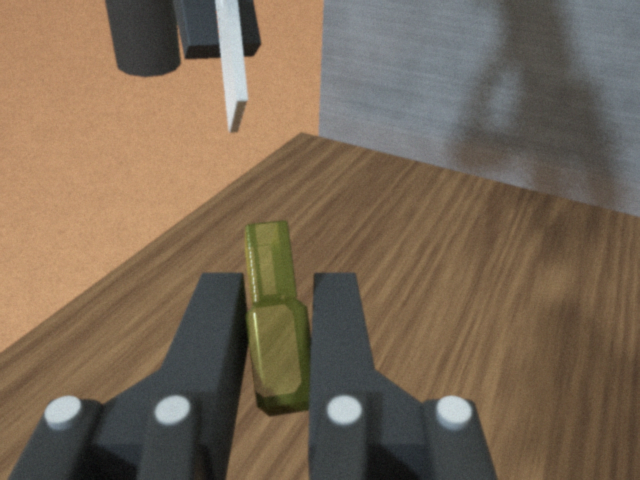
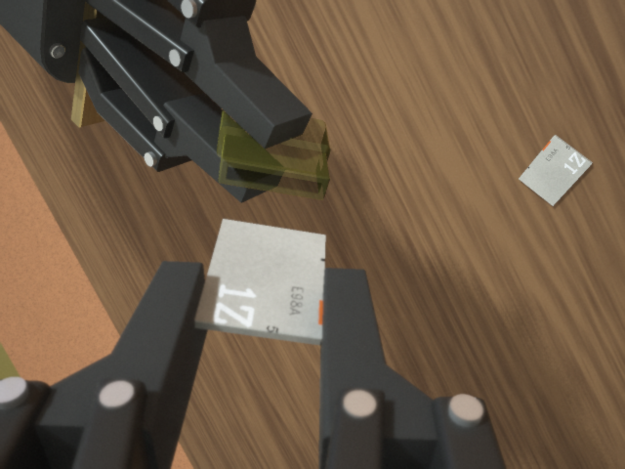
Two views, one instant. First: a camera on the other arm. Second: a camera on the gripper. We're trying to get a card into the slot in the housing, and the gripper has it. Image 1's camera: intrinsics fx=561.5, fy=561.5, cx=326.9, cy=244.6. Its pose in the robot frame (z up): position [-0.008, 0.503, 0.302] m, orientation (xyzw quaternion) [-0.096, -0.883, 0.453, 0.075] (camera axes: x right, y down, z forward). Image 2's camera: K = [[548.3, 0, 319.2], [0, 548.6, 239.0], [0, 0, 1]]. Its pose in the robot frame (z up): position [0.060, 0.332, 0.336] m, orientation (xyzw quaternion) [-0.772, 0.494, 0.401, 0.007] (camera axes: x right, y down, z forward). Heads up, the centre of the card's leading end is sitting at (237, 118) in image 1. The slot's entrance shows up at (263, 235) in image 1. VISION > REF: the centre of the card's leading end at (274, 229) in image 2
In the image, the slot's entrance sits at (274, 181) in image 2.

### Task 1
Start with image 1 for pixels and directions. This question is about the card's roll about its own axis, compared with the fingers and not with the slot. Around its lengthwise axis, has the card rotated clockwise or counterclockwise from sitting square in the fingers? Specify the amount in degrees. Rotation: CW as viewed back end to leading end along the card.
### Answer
Clockwise, 8°

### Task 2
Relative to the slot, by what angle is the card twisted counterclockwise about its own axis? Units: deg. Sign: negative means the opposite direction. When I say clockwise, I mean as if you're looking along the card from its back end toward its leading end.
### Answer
4

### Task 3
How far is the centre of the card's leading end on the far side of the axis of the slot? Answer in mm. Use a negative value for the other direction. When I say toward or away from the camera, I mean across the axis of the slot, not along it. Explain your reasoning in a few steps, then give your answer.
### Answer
Image 1: leading end at (237, 118), slot at (263, 235)
Image 2: leading end at (274, 229), slot at (274, 181)
Let g be the gap along the axis, d the offset away from image 1's camera, and s the offset to the right in image 1
s ≈ -2.5 mm
In image 1 it looks 24.6 mm out along the axis: 0.99 g - 0.16 d = 24.6
In image 2 it looks -0.3 mm across the axis (right is positive): 0.97 d - 0.25 s = -0.3
Solving: g = 24.7 mm, d = -1.0 mm
=> -1.0

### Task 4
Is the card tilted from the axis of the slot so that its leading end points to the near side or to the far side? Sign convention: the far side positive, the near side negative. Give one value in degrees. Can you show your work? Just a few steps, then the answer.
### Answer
Leading end at (237, 118)
20 mm back along its center line: (227, 23)
If it were straight, that would be at (227, 27)
The difference has a component of 5.2 px to the near side
At about 2.55 px/mm, that's 5.2 / 2.55 = 2.0 mm
Its back end leans asin(2.0 / 20) = 6° that way, so its leading end points to the far side
=> 6
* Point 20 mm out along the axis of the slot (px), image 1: (252, 140)
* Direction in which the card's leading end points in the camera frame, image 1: [0.11, 0.99, -0.03]
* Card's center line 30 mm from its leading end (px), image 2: (259, 325)
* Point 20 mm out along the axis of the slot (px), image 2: (275, 226)
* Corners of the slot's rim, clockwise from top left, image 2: (227, 166), (322, 183), (318, 194), (225, 179)
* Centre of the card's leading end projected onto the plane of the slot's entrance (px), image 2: (273, 172)
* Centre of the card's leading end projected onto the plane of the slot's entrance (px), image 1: (251, 236)

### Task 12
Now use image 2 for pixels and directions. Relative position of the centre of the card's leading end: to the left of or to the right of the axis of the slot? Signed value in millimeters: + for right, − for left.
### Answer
-0.3
